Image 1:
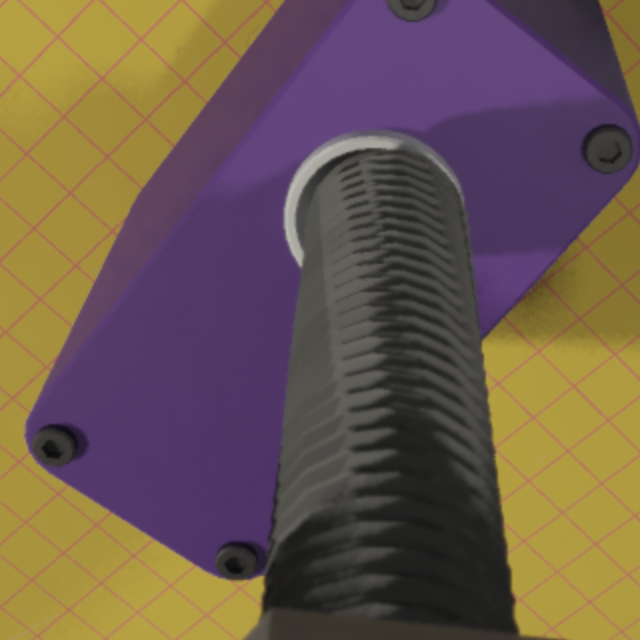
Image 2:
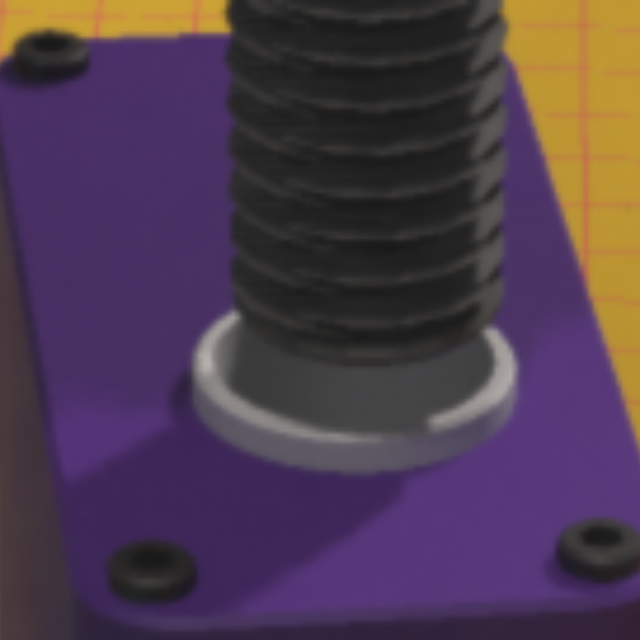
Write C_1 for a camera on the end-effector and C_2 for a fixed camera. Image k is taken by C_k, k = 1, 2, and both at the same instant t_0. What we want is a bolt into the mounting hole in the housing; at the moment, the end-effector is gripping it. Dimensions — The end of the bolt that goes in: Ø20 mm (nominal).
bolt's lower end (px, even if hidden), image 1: (387, 220)
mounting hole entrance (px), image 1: (374, 223)
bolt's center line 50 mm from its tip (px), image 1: (387, 419)
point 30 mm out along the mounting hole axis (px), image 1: (362, 328)
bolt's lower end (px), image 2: (367, 302)
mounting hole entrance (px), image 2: (354, 358)
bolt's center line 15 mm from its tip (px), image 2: (366, 114)
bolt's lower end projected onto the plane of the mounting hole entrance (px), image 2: (365, 382)
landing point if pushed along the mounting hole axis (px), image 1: (389, 201)
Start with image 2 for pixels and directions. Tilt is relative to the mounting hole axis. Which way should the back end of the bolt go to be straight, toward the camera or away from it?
Away from the camera, by 2°.
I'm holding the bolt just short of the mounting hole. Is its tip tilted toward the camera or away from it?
Away from the camera.
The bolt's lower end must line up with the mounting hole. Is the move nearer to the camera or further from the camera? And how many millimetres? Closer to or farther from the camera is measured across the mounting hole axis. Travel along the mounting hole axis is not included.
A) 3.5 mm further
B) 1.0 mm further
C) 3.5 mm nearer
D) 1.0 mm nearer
A
